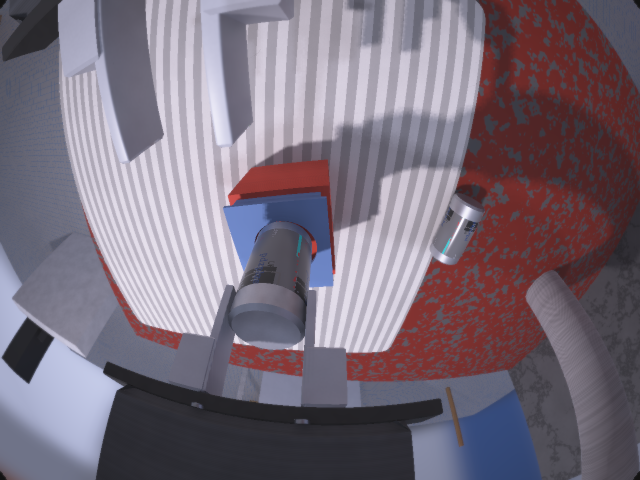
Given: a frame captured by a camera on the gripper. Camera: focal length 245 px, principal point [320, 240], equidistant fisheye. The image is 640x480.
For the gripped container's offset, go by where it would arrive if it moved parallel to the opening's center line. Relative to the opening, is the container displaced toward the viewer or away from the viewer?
Toward the viewer
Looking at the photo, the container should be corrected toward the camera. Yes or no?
No
